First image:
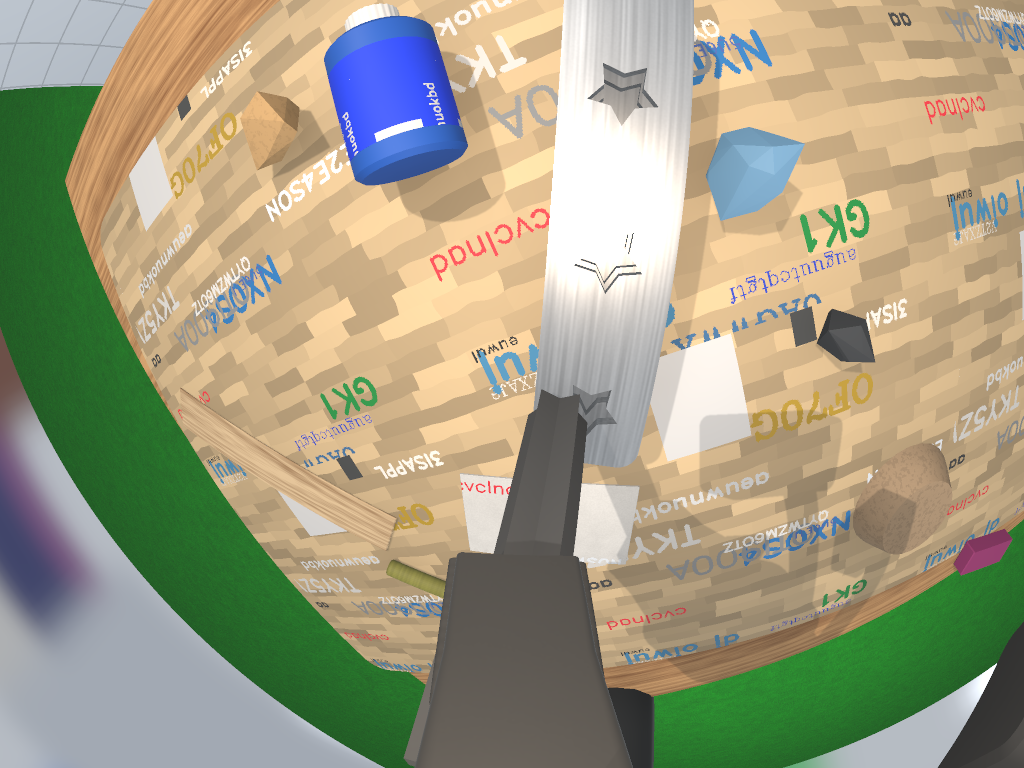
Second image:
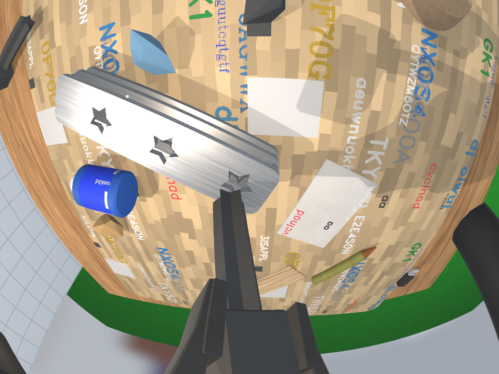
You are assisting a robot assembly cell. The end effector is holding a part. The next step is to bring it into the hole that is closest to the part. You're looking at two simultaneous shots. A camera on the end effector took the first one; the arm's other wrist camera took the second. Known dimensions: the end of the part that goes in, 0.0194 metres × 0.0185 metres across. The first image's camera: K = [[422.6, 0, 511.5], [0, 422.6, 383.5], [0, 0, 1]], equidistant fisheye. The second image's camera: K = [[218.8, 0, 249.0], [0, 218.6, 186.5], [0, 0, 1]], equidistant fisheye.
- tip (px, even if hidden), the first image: (558, 409)
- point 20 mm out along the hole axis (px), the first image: (586, 443)
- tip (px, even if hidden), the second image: (228, 197)
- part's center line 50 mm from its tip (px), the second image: (236, 270)
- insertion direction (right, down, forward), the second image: [0.09, -0.57, 0.82]
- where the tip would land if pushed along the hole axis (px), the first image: (559, 404)
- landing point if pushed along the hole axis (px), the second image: (229, 194)
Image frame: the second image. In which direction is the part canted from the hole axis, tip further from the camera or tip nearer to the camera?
nearer
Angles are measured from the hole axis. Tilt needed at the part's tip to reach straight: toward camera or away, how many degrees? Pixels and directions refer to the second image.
Away, 3°
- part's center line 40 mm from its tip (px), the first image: (541, 511)
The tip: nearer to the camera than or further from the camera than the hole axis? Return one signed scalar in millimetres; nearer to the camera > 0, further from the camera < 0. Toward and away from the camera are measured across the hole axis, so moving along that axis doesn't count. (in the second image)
-9.2
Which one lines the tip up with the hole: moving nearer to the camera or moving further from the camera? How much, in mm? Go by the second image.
nearer, 9.2 mm
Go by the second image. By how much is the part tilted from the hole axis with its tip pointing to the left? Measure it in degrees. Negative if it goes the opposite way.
14
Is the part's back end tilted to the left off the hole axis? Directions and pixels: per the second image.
no
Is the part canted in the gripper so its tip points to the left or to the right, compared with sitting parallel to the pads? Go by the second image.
left
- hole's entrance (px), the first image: (588, 411)
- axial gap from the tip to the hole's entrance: 3.4 mm
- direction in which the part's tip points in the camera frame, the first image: [0.19, -0.61, 0.77]
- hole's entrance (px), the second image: (237, 184)
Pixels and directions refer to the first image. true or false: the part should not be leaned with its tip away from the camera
false
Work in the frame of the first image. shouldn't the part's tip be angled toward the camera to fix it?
no
